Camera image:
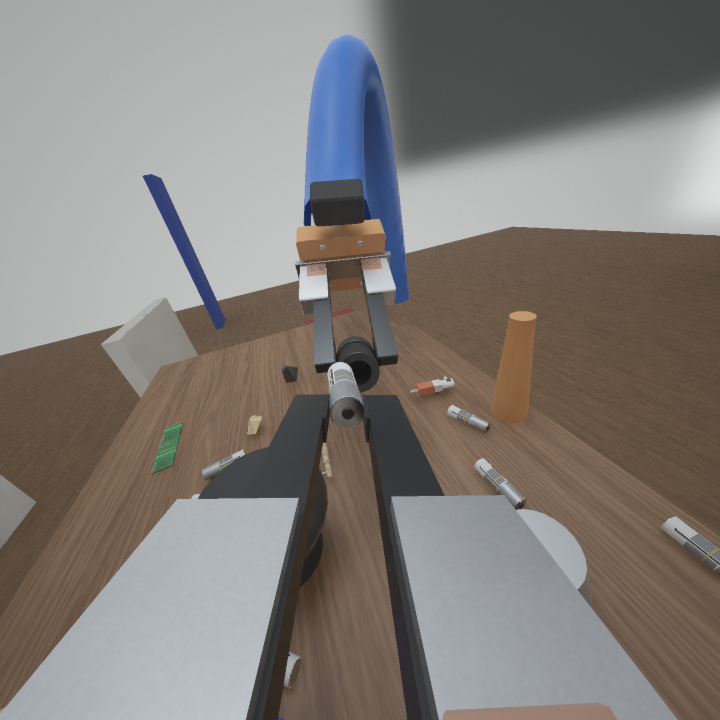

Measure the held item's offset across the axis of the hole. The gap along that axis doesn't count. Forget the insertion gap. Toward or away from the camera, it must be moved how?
Away from the camera
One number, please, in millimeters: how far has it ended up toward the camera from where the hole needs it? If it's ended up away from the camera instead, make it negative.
+3 mm
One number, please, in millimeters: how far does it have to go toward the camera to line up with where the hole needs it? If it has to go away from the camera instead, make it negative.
-3 mm
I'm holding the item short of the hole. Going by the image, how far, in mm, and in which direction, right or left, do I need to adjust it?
11 mm, right
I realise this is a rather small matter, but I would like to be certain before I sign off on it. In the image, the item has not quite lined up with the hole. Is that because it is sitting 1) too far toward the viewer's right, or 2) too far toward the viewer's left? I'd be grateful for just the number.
2
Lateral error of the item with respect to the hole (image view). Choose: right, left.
Left
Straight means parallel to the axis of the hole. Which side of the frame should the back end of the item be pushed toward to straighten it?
Left
